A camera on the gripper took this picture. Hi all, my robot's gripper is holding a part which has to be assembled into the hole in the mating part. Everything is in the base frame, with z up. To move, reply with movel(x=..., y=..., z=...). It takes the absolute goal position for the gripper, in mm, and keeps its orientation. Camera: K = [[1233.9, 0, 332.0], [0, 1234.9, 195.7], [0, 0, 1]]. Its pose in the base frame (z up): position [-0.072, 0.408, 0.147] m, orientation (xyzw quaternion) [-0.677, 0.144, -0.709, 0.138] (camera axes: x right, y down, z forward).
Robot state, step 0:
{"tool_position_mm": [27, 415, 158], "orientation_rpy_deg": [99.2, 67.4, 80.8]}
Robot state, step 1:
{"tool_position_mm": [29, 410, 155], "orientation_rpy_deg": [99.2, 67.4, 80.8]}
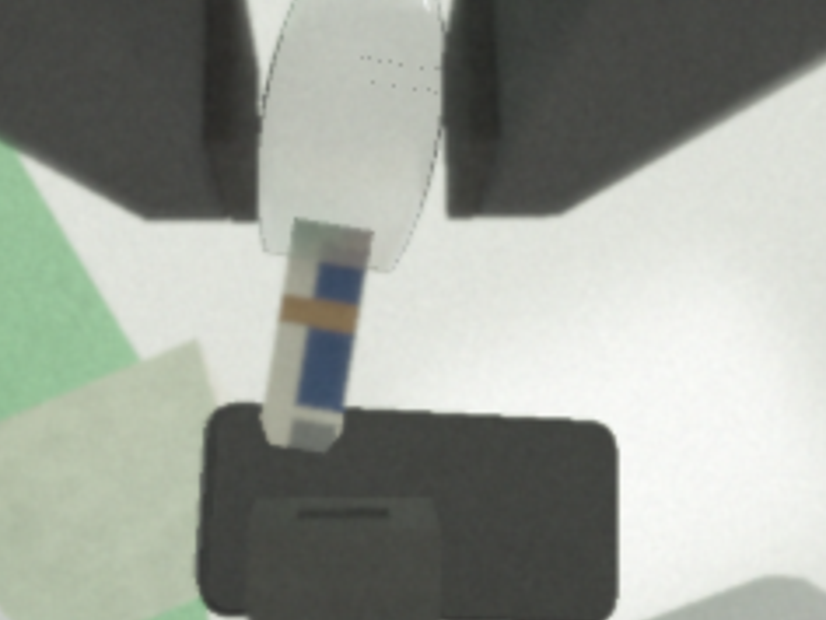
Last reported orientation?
[99.2, 67.4, 80.8]

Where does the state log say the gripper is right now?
[29, 410, 155]

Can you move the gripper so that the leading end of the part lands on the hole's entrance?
movel(x=29, y=404, z=156)

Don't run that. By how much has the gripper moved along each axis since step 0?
[2, -5, -3]
